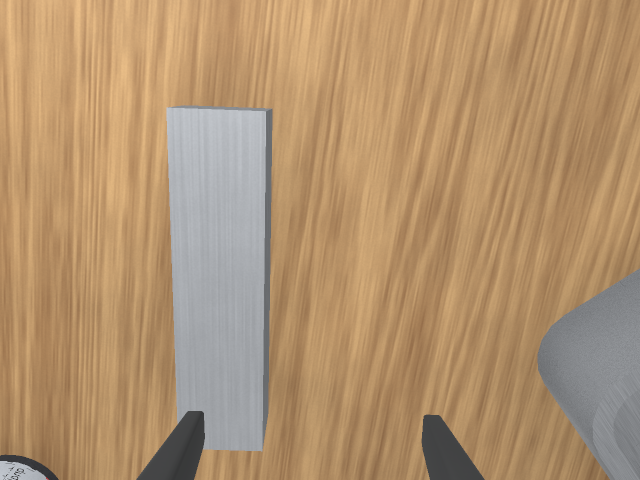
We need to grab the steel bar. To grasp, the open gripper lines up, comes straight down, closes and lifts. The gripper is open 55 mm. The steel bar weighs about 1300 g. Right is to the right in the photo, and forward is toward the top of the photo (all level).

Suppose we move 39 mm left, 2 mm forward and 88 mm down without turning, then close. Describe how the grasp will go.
The fingers miss it, and close on air.

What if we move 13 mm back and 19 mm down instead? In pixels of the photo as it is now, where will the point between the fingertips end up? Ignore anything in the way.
(313, 430)

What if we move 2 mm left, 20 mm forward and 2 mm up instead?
(305, 358)
